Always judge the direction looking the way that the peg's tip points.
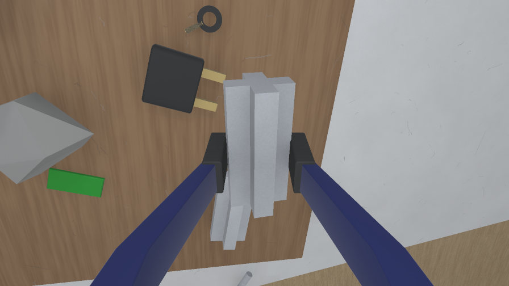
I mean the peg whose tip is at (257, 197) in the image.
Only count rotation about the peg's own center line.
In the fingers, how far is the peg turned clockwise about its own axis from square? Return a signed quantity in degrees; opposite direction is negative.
-11
